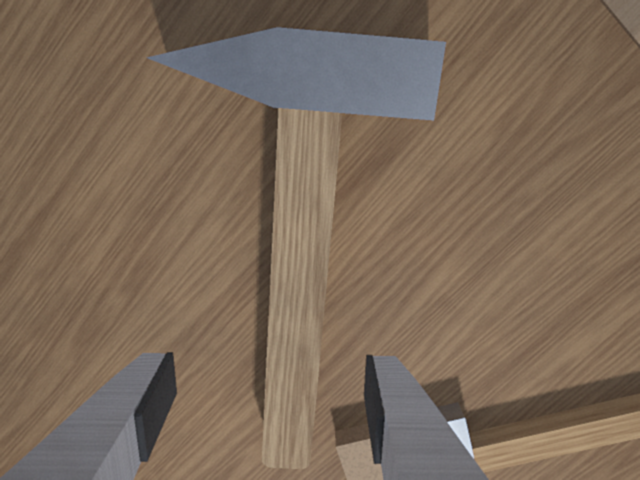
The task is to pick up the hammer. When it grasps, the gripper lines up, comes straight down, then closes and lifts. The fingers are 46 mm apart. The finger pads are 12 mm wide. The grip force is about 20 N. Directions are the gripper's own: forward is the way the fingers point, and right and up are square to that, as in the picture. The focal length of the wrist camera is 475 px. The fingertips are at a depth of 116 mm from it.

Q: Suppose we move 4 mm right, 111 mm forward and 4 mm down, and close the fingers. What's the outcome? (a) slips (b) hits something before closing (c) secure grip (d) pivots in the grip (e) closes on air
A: d

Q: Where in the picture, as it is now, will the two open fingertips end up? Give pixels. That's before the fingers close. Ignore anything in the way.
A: (252, 237) and (350, 239)

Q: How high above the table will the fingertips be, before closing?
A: 9 mm

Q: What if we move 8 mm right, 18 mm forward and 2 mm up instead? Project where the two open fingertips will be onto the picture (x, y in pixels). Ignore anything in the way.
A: (223, 327) and (388, 330)

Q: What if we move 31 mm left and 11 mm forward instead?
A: (69, 345) and (243, 348)
